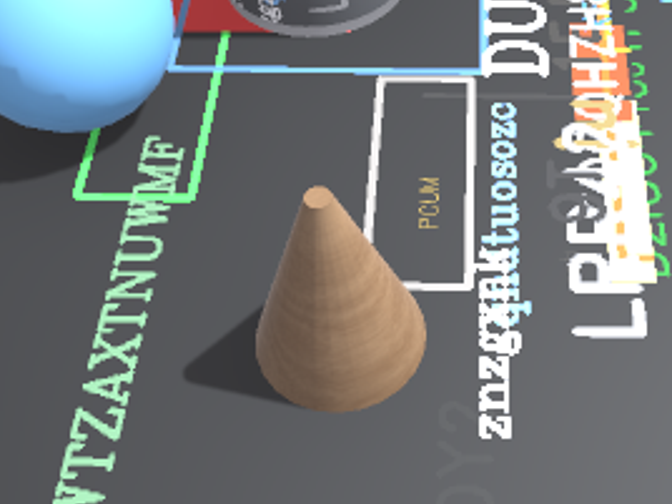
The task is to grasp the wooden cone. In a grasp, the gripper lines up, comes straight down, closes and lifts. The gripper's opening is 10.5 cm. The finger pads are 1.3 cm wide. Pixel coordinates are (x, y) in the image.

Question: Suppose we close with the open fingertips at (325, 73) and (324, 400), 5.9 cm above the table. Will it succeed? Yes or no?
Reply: Yes
